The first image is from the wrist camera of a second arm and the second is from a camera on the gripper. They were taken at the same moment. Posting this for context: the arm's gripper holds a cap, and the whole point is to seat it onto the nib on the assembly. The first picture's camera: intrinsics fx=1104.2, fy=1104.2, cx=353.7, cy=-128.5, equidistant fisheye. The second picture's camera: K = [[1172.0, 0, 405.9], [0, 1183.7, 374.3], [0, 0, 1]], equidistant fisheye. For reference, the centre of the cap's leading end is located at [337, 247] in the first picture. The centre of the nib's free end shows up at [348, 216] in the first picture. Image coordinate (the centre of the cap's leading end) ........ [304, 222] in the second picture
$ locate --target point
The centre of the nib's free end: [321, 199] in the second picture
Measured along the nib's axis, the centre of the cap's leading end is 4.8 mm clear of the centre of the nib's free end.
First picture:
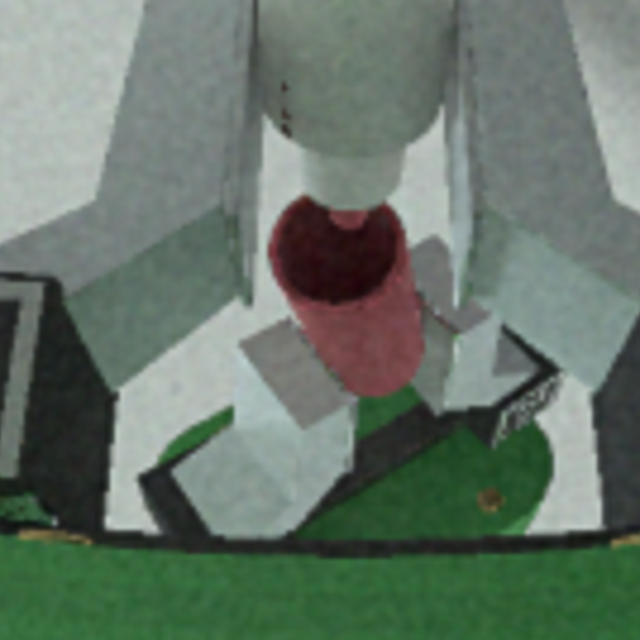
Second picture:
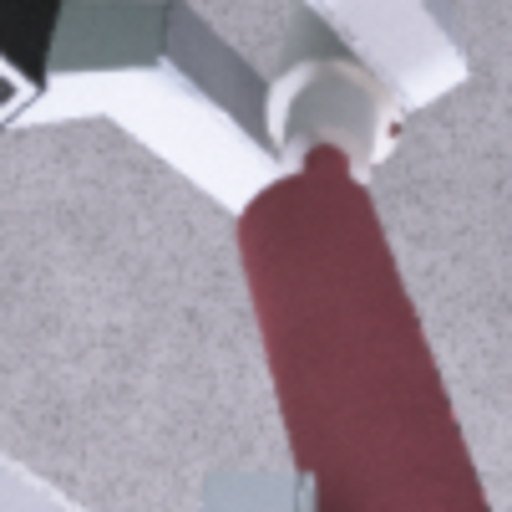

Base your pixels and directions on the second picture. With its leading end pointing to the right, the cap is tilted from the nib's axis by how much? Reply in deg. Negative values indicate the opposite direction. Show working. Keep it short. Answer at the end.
Leading end at [304, 222]
30 mm back along its center line: [371, 432]
If it were straight, that would be at [278, 398]
The difference has a component of 97.8 px to the right
At about 10.4 px/mm, that's 97.8 / 10.4 = 9.4 mm
Its rear end leans asin(9.4 / 30) = 18° that way, so its leading end points to the left
So: -18
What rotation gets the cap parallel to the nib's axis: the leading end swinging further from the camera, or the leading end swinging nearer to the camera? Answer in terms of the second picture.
further
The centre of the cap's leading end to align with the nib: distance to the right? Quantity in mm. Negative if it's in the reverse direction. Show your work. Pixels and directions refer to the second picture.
Leading end at [304, 222], nib at [321, 199]
Gap along the axis ≈ 4.8 mm
Pushed straight on, it lands at [308, 199]
Its miss has a component of 12.9 px to the left
Scale that way ≈ 8.51 px/mm
Offset = 12.9 / 8.51 = 1.5 mm
So: 1.5
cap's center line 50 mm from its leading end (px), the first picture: [371, 344]
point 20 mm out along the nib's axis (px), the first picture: [345, 313]
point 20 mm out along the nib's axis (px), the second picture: [307, 302]
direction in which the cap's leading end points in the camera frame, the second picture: [-0.27, -0.76, 0.59]
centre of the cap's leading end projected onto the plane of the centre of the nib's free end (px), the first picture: [337, 221]
